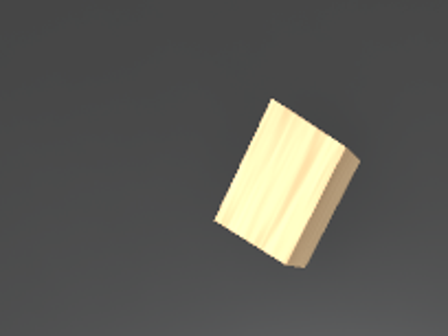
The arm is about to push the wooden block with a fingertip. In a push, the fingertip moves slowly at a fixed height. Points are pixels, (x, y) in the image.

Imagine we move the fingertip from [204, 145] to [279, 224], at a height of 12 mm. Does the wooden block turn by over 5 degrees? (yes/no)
yes
